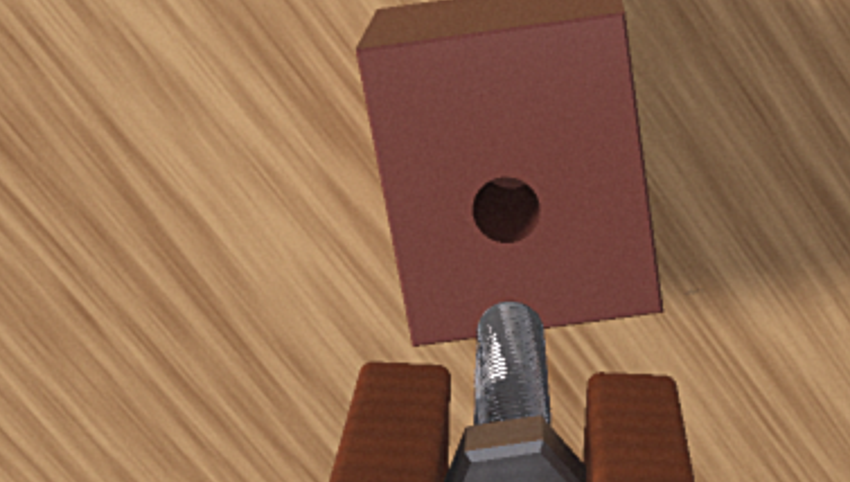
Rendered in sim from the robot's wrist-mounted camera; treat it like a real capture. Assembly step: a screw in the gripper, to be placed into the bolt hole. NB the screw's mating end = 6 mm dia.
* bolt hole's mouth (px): (506, 210)
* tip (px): (510, 331)
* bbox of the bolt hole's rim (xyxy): [472, 176, 540, 243]
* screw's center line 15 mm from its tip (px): (512, 399)
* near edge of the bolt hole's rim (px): (508, 177)
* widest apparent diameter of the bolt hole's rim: 68 px
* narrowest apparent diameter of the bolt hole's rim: 66 px
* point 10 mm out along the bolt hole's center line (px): (504, 239)
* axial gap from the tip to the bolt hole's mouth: 18 mm
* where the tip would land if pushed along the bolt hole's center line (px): (514, 269)
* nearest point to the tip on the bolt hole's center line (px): (501, 267)

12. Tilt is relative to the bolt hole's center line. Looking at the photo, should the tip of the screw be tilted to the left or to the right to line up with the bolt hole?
To the right.

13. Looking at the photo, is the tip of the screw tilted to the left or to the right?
To the left.

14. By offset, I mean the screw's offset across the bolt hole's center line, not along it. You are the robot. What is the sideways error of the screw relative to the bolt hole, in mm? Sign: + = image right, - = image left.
+1 mm

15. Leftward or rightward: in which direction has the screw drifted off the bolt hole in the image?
Rightward

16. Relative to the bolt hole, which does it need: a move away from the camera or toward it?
toward

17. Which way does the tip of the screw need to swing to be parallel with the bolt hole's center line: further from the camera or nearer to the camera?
further

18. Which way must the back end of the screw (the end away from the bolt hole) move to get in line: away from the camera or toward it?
Toward it
